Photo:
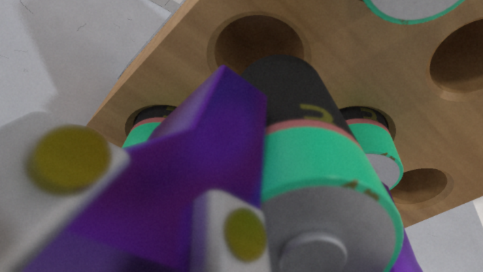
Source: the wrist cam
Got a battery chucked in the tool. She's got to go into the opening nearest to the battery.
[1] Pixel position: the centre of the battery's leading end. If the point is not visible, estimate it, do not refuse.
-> (279, 97)
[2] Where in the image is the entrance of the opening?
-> (259, 60)
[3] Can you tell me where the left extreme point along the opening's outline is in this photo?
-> (213, 58)
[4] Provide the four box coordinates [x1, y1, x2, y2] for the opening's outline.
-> [213, 18, 304, 95]
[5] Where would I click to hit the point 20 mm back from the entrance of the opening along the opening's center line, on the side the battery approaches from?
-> (255, 104)
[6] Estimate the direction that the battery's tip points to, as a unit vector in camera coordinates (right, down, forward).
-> [-0.10, -0.39, 0.92]
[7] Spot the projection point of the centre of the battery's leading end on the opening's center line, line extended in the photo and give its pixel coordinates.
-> (257, 80)
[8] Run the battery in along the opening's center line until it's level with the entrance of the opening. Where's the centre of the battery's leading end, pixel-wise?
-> (279, 76)
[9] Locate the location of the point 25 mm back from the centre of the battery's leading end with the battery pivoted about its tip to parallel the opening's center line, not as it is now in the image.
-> (279, 169)
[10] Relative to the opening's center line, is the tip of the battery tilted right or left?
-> left
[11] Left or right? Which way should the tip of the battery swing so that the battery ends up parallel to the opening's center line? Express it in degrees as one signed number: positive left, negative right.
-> -4
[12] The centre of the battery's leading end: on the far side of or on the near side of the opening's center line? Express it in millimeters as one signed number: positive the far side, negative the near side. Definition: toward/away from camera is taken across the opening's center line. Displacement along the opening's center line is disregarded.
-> 5.6
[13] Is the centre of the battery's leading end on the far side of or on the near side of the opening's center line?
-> far side
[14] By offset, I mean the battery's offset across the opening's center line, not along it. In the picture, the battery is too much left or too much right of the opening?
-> Too much right
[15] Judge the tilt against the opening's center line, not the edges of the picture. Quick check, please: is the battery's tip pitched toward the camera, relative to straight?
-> No
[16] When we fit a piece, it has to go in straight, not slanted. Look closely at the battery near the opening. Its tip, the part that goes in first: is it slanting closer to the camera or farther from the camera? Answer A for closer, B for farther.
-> B
